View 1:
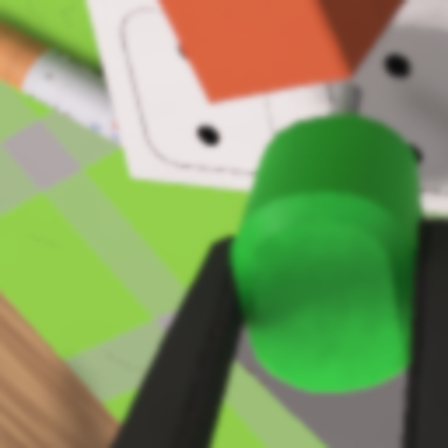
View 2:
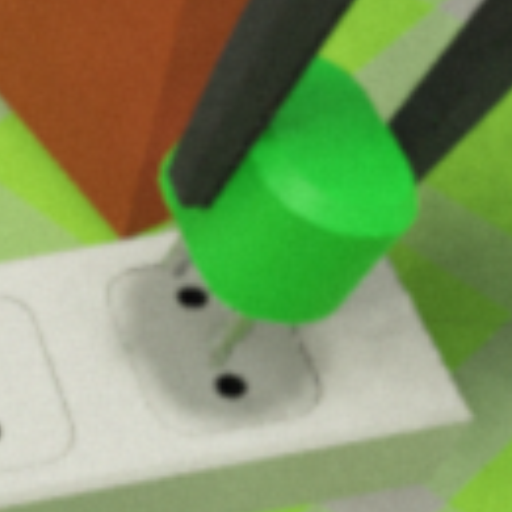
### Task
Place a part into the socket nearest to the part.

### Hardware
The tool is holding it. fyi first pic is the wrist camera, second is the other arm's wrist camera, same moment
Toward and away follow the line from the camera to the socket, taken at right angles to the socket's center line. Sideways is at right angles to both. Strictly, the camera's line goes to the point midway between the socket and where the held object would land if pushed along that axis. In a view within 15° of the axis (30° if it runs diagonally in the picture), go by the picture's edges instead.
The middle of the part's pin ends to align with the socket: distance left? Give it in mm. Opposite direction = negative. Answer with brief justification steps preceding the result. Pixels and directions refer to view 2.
Tip at (190, 313), socket at (211, 341)
Gap along the axis ≈ 8.7 mm
Pushed straight in, it lands at (179, 346)
Its miss has a component of 28.3 px left
Scale that way ≈ 6.2 px/mm
Offset = 28.3 / 6.2 = 4.6 mm
So: -4.6
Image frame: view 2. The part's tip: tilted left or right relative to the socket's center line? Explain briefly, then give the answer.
Tip at (190, 313)
30 mm back along its center line: (289, 179)
If it were straight, that would be at (234, 183)
The difference has a component of 51.3 px right
At about 7.17 px/mm, that's 51.3 / 7.17 = 7.2 mm
Its tail end leans asin(7.2 / 30) = 14° that way, so its tip points left
So: Left
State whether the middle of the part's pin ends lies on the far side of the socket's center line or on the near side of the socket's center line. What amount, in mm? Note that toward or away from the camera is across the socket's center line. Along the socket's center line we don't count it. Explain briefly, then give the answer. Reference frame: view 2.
View 2: tip at (190, 313), socket at (211, 341)
View 1: tip at (356, 137), socket at (403, 111)
Let g be the gap along the axis, d the offset away from view 2's camera, and s the offset to the right in view 2
s ≈ -4.6 mm
In view 2 it looks 3.2 mm out along the axis: 0.64 g + 0.77 d + 0.01 s = 3.2
In view 1 it looks 7.8 mm out along the axis: 0.65 g - 0.76 d + 0.02 s = 7.8
Solving: g = 8.7 mm, d = -3.0 mm
So: Near side, 3.0 mm
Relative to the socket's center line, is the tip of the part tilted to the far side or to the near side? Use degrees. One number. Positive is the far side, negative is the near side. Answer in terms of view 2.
-9
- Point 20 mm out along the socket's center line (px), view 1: (361, 181)
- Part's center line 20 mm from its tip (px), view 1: (343, 213)
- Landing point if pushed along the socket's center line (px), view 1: (375, 108)
